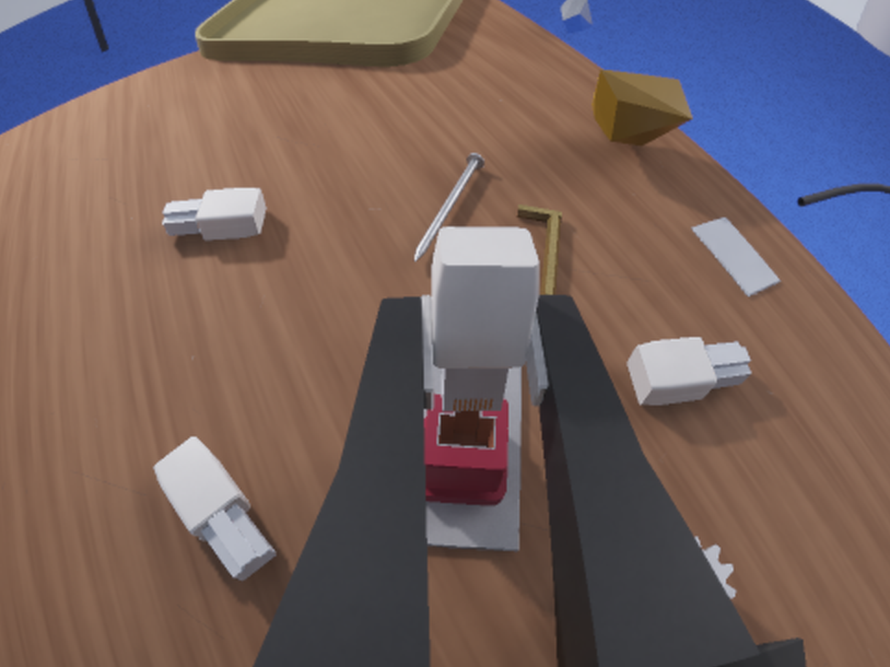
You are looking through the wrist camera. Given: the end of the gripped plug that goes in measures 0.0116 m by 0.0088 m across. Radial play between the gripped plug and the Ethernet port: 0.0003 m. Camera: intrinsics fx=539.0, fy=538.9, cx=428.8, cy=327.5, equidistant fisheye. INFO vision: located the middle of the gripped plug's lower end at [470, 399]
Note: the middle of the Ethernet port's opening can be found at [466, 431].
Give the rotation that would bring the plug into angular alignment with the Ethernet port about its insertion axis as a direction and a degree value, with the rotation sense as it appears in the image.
clockwise 6 deg
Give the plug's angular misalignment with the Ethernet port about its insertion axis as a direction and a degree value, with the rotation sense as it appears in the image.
anticlockwise 6 deg
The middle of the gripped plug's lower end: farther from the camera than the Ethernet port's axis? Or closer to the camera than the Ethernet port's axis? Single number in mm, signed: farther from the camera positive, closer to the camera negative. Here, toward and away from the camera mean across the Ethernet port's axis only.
+0.6
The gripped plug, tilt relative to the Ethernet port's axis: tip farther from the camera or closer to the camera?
closer
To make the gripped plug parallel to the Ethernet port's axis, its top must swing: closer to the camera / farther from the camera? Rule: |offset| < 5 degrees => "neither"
closer
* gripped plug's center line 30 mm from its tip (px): [484, 280]
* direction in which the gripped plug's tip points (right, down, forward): [-0.02, 0.73, 0.68]
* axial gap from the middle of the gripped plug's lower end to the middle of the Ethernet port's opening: 14.6 mm
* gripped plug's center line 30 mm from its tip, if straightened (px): [483, 310]
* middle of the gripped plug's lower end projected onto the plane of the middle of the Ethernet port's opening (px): [466, 428]
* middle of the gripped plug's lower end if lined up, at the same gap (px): [471, 401]
